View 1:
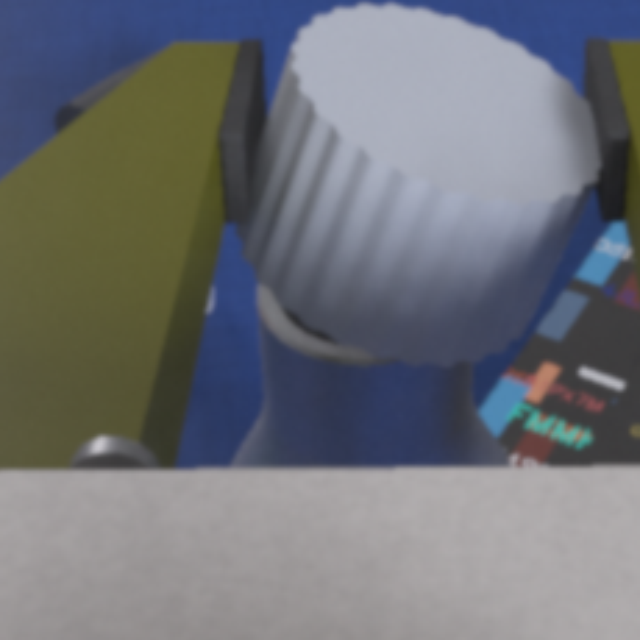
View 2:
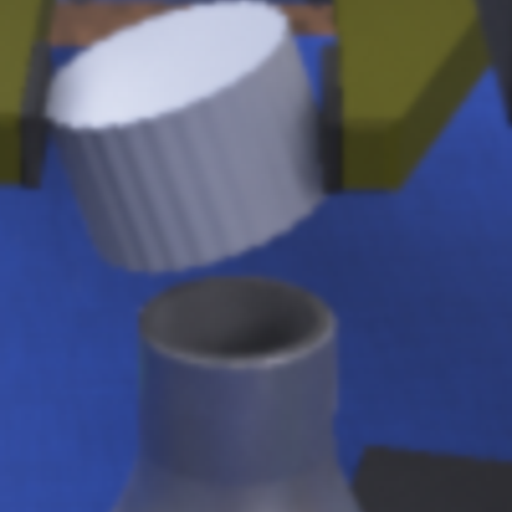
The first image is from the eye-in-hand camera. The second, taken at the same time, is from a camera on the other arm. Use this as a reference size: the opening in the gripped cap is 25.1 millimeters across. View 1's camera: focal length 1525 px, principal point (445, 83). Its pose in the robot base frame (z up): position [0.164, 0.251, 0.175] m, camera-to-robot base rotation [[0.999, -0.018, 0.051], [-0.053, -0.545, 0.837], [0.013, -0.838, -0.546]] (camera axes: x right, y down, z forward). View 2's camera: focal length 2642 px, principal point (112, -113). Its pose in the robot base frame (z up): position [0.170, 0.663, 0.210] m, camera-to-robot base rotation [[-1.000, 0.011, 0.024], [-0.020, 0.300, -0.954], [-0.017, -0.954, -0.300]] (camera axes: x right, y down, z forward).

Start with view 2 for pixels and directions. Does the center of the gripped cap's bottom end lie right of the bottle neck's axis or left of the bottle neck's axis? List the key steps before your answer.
Leading end at (215, 203), bottle neck at (235, 317)
Gap along the axis ≈ 11.1 mm
Pushed straight on, it lands at (216, 286)
Its miss has a component of 19.6 px left
Scale that way ≈ 8.29 px/mm
Offset = 19.6 / 8.29 = 2.4 mm
So: Left

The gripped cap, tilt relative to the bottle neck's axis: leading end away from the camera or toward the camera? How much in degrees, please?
Away, 1 degree

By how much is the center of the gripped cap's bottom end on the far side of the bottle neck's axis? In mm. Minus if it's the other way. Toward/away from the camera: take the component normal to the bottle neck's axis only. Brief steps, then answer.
View 2: leading end at (215, 203), bottle neck at (235, 317)
View 1: leading end at (387, 254), bottle neck at (366, 285)
Let g be the gap along the axis, d the offset away from view 2's camera, and s the offset to the right in view 2
s ≈ -2.4 mm
In view 2 it looks 13.6 mm out along the axis: 0.89 g + 0.45 d = 13.6
In view 1 it looks 3.1 mm out along the axis: 0.76 g - 0.65 d + 0.01 s = 3.1
Solving: g = 11.1 mm, d = 8.2 mm
So: 8.2

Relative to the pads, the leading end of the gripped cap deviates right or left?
Right

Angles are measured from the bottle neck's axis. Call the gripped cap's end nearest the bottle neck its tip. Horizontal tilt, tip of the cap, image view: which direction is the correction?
Left
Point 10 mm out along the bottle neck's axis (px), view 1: (364, 212)
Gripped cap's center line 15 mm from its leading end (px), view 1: (436, 134)
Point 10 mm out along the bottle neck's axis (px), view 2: (235, 240)
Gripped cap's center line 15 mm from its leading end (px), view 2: (174, 95)
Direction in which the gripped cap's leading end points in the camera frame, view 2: [0.33, 0.90, 0.29]
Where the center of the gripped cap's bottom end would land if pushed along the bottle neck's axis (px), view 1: (388, 337)

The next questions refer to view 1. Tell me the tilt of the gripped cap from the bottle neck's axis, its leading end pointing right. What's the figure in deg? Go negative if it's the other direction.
-19
